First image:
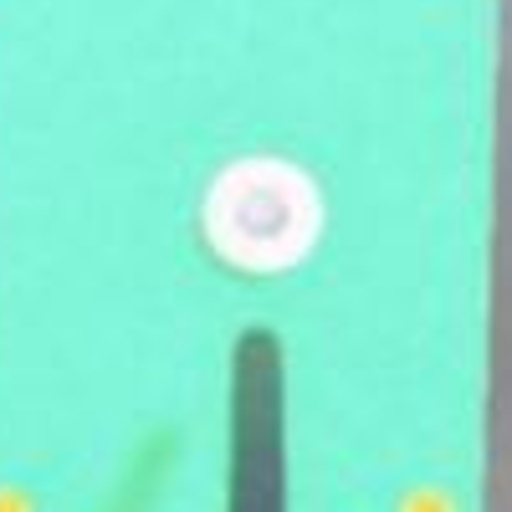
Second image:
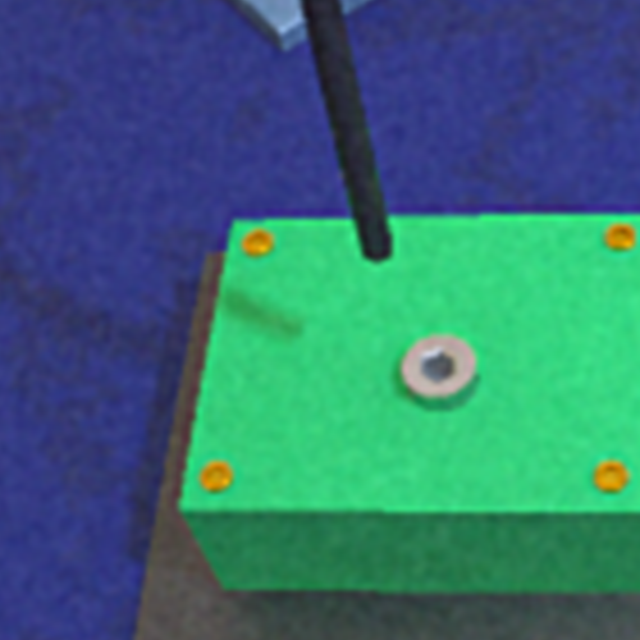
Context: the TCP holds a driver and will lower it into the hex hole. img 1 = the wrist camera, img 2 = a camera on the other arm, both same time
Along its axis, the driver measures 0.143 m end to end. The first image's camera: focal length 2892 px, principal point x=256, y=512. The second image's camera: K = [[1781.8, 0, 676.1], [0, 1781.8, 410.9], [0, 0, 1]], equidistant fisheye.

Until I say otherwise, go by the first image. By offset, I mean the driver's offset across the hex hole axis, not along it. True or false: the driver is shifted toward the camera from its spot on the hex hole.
False
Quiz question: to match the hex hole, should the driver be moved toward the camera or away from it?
Toward it
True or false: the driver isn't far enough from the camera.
False
